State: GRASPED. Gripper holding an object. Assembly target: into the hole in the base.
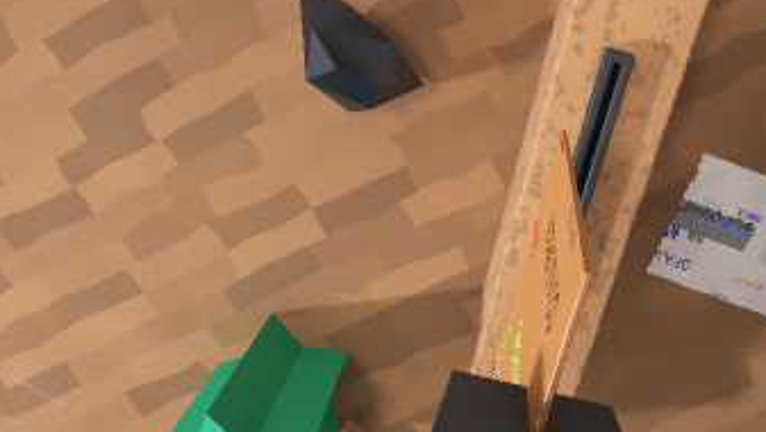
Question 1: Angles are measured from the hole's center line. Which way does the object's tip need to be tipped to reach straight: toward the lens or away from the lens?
Toward the lens, by 2°.
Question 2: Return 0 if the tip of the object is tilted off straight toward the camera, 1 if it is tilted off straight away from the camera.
1
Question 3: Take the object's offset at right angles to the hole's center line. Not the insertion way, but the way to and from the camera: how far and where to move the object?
5.5 mm closer to the camera
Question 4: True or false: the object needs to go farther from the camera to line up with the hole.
False
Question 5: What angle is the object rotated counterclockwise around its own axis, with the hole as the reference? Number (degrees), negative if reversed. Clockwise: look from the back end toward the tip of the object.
0
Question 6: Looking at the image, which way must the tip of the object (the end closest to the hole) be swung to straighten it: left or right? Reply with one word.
left
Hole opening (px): (582, 183)
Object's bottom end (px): (527, 258)
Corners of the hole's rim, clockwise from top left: (613, 65), (621, 67), (553, 289), (546, 287)
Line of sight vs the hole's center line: 15°
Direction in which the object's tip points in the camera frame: [0.08, -0.40, 0.91]
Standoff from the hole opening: 27.8 mm
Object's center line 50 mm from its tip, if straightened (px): (536, 365)
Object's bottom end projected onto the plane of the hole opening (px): (524, 219)
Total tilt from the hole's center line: 3°
